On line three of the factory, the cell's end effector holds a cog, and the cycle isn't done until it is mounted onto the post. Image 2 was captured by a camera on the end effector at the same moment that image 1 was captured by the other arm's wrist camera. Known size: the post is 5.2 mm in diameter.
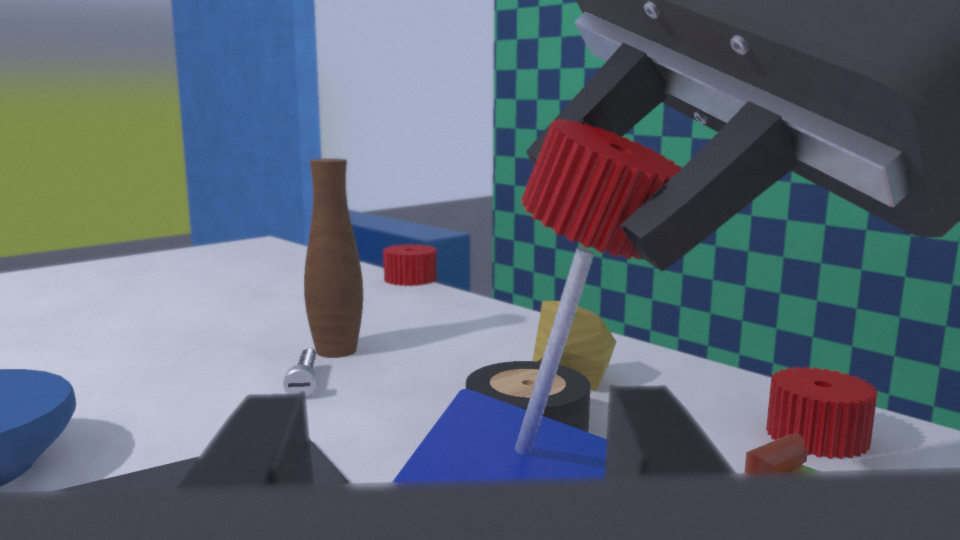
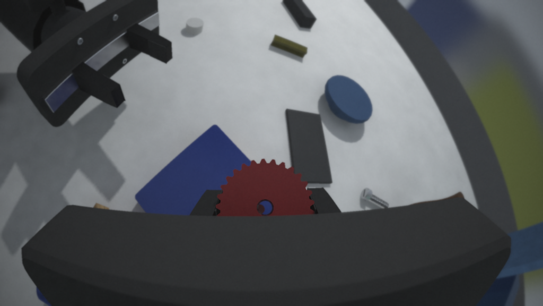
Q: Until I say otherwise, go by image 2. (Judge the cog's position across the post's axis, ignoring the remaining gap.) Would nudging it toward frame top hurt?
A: Yes
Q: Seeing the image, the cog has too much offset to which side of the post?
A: The right
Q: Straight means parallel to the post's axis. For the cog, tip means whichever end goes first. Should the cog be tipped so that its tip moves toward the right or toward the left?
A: Its tip should move toward the left.
